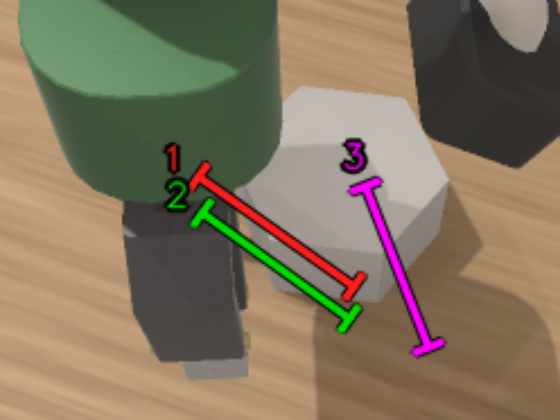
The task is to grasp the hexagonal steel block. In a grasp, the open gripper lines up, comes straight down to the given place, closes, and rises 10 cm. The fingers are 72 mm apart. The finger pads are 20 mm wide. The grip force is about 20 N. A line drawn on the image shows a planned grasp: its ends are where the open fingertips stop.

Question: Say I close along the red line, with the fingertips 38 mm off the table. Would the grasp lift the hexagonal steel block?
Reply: No.
